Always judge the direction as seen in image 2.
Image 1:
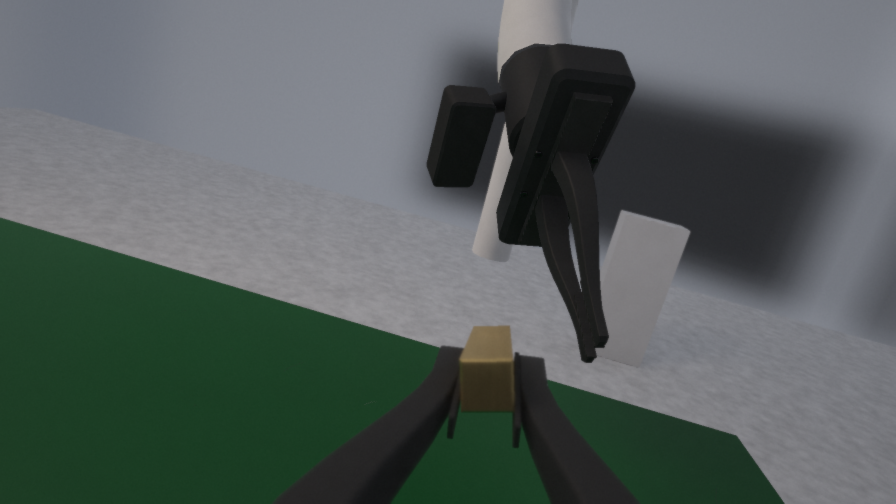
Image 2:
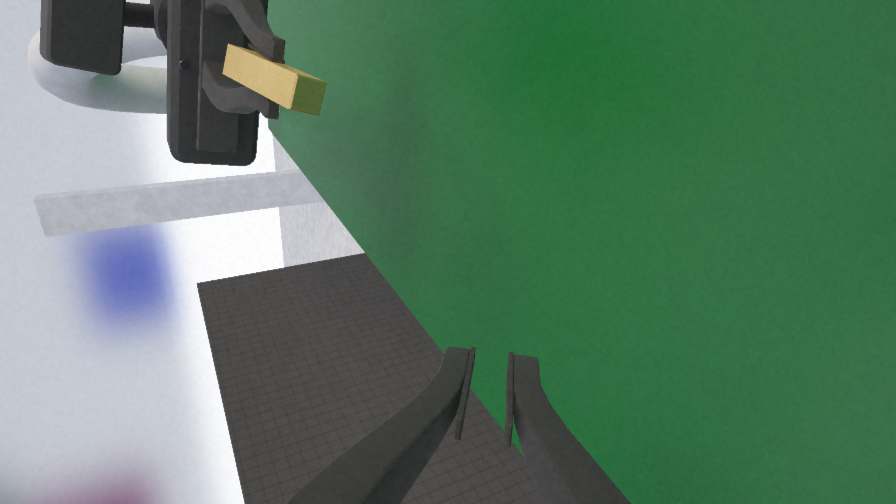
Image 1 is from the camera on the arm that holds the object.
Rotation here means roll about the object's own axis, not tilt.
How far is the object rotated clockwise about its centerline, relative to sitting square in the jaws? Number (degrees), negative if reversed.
+8
